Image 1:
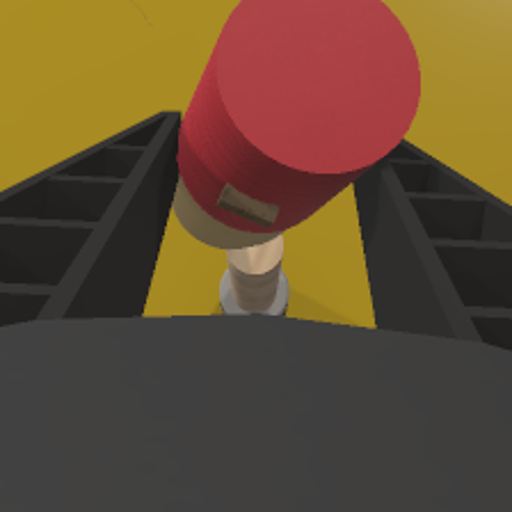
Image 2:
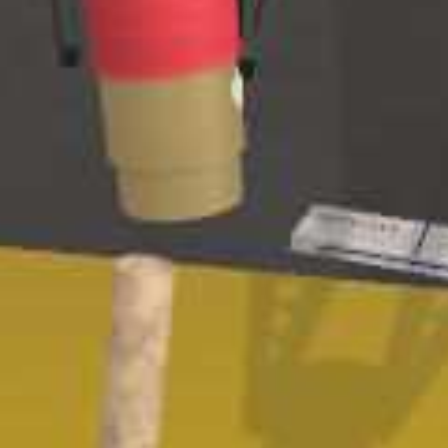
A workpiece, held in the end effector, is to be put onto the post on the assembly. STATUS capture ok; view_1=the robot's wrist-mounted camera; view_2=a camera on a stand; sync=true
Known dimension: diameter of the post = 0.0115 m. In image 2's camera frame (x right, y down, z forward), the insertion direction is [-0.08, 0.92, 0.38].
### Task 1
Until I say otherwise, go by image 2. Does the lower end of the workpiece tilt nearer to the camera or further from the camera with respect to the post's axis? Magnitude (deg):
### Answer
further, 1°

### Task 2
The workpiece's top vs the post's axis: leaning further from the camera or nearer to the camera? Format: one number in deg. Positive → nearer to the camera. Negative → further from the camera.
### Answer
1

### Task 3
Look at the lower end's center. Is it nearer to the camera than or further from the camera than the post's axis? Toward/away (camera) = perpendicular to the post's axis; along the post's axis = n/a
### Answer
nearer

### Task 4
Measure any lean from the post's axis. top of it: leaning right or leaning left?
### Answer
left

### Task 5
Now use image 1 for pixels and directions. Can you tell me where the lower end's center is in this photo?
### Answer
(229, 190)

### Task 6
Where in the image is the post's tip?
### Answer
(254, 245)

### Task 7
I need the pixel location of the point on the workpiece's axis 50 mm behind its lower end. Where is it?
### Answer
(293, 106)

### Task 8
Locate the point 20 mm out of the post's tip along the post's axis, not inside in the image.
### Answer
(254, 224)

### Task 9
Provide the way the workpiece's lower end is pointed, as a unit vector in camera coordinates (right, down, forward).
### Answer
[-0.21, 0.27, 0.94]

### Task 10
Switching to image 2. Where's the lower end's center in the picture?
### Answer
(182, 201)

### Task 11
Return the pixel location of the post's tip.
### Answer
(145, 265)

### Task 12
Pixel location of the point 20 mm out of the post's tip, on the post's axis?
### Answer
(154, 164)

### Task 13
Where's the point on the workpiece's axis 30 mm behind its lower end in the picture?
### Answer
(164, 39)

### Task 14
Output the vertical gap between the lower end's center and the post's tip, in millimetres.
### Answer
15.3 mm

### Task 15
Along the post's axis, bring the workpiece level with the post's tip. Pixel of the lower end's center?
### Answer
(174, 280)

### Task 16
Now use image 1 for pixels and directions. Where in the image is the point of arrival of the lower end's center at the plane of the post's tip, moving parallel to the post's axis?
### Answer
(230, 209)

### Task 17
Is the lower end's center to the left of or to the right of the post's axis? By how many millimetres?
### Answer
left, 4.8 mm

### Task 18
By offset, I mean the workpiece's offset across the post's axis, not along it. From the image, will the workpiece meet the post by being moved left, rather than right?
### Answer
No
